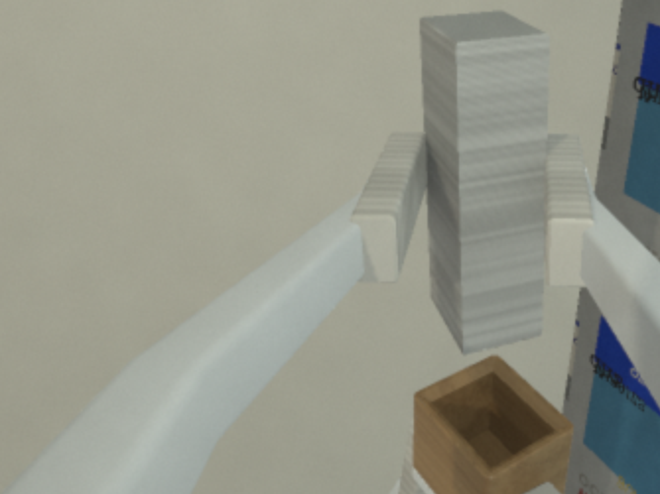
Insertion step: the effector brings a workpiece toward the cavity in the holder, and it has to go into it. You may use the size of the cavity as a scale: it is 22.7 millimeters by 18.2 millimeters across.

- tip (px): (484,317)
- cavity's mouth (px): (492,409)
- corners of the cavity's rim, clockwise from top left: (431,395), (493,364), (556,423), (491,461)
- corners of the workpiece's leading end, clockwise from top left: (433,300), (501,285), (539,336), (464,354)
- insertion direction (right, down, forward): [-0.06, 0.90, 0.43]
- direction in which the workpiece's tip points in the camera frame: [0.00, 0.93, 0.38]
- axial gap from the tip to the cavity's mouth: 23.1 mm
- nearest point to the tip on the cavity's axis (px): (499,328)
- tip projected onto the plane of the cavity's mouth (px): (478,397)
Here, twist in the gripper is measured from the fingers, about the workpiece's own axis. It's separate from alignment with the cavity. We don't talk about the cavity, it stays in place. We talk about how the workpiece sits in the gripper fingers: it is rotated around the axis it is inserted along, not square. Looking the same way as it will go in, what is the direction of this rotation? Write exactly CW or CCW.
CCW
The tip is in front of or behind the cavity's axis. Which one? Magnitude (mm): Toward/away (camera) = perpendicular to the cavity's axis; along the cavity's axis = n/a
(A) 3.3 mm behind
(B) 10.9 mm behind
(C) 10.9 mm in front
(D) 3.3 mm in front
A
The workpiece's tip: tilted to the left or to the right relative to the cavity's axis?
right
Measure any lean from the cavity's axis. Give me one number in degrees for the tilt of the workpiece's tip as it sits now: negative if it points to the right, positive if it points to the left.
-4°
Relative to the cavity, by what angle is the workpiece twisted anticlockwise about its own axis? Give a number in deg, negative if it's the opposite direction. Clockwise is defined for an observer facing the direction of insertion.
-16
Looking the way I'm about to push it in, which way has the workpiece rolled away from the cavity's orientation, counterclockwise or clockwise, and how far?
Clockwise, 16°.
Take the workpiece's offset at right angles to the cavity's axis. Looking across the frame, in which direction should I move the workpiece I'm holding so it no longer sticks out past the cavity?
To the right.
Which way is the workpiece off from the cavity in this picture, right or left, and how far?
Left, 3.4 mm
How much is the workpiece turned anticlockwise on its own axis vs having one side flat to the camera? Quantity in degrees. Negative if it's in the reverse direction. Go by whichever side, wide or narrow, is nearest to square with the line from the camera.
+21
